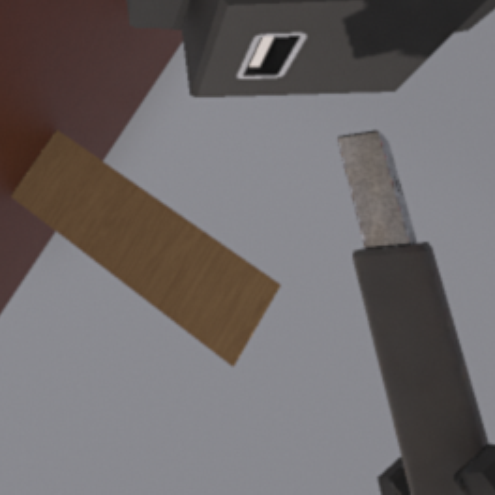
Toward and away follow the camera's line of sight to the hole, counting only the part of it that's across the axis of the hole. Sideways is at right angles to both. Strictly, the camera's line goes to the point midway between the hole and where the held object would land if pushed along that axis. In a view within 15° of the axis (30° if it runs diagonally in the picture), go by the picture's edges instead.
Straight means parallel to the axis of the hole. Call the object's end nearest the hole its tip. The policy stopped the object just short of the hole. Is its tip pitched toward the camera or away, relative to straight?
Its tip is pitched toward the camera.

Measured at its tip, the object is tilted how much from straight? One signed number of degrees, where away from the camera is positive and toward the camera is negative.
-10°

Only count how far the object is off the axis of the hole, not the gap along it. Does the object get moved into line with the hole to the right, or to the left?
left

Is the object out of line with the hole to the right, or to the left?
right

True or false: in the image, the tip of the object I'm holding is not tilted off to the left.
False
